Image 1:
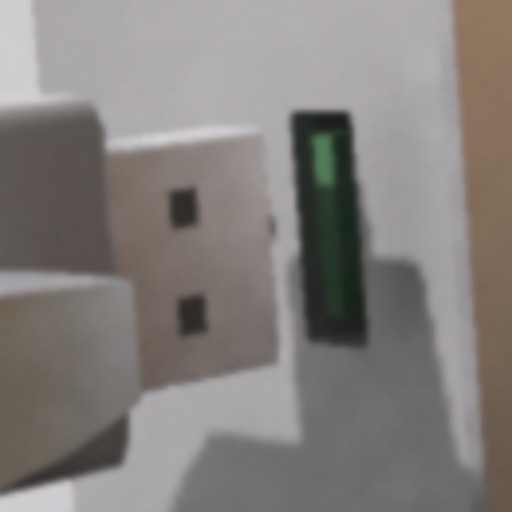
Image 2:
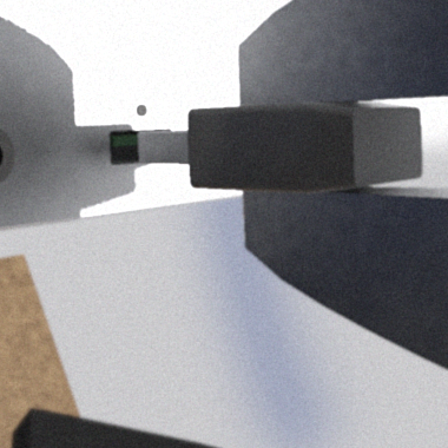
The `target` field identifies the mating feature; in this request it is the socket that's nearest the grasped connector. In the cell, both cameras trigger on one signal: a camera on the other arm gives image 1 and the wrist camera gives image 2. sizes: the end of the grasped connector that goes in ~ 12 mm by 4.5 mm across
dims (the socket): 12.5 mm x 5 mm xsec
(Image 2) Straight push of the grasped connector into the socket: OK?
Yes. It's lined up and straight, so slide it straight in.
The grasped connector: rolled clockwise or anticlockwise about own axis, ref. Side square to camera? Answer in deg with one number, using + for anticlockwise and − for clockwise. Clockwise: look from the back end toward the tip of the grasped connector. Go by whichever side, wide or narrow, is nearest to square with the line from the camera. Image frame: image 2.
3
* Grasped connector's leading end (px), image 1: [246, 244]
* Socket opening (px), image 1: [328, 228]
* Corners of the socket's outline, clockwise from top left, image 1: [288, 110], [352, 110], [369, 349], [306, 343]
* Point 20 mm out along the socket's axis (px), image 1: [17, 283]
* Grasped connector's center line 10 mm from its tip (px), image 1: [90, 272]
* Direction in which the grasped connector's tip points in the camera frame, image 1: [0.74, -0.12, 0.66]
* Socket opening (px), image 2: [142, 146]
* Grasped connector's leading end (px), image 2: [168, 145]
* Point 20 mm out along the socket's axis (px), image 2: [244, 145]
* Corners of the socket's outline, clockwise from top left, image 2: [109, 130], [172, 127], [173, 160], [110, 165]
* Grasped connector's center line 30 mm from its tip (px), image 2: [342, 145]
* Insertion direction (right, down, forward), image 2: [-0.76, 0.00, 0.65]
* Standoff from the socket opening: 5.7 mm
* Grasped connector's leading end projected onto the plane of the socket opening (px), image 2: [142, 146]
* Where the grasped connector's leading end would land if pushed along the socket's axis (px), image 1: [328, 230]
